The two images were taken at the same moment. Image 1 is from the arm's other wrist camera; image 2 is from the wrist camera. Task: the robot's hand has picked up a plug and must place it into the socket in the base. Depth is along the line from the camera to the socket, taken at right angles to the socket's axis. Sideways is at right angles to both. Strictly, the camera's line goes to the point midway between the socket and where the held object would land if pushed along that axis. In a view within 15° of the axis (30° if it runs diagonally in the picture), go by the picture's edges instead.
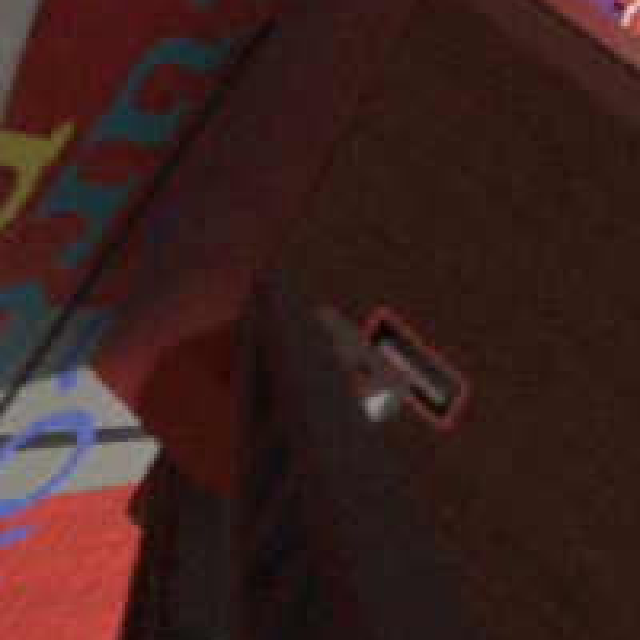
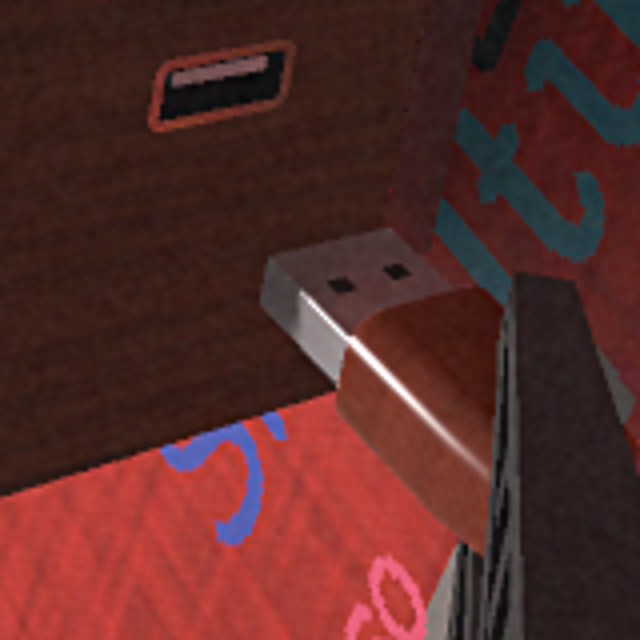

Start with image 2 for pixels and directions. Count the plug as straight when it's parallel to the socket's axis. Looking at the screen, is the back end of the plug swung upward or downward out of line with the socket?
downward

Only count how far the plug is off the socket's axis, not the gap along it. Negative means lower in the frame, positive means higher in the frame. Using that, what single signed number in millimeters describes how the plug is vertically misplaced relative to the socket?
-5 mm

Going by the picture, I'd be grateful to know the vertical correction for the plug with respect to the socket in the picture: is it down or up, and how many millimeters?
Up, 5 mm

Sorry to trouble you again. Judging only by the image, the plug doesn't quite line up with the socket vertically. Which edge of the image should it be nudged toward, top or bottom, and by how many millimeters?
Top, 5 mm
